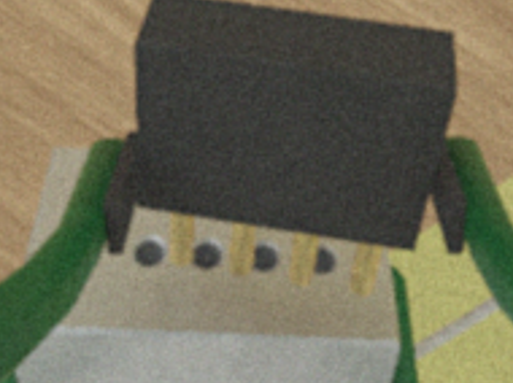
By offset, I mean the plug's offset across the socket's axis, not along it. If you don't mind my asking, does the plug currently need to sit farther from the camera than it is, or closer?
farther

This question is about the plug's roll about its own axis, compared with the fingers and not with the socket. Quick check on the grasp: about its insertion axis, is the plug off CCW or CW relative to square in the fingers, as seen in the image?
CW

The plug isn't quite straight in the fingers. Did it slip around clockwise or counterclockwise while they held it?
It slipped around clockwise, 7 degrees.

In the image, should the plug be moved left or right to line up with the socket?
Left

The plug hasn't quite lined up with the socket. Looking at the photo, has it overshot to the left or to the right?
It has overshot to the right.

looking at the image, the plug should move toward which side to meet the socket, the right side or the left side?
the left side

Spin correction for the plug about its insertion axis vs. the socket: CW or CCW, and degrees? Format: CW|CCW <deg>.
CCW 7

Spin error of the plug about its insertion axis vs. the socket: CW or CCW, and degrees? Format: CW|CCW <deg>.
CW 7

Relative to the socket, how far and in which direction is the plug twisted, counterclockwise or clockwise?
It's twisted 7° clockwise.
